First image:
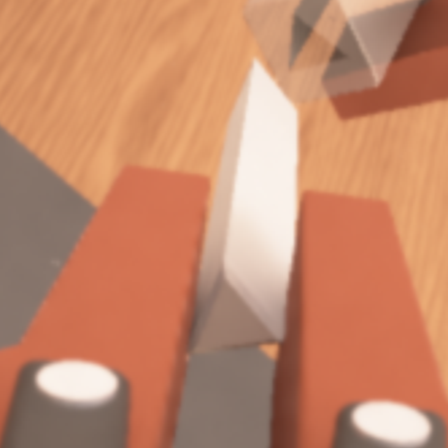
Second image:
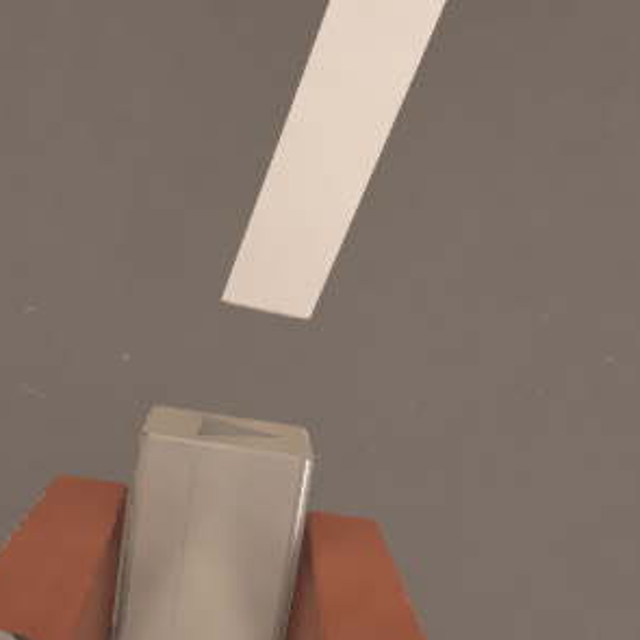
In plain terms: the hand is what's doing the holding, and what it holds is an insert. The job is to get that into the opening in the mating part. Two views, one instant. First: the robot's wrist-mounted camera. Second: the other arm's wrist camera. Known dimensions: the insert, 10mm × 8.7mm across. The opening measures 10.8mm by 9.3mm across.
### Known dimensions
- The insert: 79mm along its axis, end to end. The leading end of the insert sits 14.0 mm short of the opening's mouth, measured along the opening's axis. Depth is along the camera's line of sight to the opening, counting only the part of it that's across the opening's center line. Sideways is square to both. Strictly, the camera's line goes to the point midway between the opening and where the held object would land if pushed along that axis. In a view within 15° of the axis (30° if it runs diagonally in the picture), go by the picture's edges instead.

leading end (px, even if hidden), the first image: (260, 96)
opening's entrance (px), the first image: (310, 48)
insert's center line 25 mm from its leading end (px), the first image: (254, 147)
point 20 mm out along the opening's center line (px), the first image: (266, 123)
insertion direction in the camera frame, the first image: [0.30, -0.62, 0.72]
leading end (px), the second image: (259, 299)
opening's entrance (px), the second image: (228, 429)
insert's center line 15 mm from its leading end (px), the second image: (309, 173)
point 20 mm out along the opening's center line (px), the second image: (256, 241)
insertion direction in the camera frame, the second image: [-0.15, 0.95, 0.27]
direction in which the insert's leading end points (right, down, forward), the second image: [-0.32, 0.71, 0.63]
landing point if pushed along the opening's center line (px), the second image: (240, 426)
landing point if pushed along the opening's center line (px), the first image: (291, 44)
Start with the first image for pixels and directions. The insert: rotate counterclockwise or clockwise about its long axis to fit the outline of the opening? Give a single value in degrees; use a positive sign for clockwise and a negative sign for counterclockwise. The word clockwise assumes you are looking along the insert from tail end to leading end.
-15.2
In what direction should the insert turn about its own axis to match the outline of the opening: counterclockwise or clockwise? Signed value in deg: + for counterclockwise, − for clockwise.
+15.2
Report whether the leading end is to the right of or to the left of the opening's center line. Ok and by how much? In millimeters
2.7 mm left
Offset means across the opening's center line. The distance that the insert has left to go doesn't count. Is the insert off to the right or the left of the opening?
It's off to the left.
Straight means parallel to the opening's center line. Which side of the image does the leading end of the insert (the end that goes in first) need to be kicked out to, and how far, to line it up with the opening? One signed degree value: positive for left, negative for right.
-6.3°
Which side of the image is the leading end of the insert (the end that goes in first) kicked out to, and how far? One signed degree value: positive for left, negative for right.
6.3°
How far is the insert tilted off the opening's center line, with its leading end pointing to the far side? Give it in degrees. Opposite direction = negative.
+26.2
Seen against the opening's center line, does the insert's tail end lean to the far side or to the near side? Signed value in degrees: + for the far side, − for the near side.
-26.2
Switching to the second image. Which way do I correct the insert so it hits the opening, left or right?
left
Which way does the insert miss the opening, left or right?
right
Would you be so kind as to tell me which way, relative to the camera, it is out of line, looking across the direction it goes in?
Away from the camera
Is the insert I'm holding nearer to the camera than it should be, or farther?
It's farther than it should be.
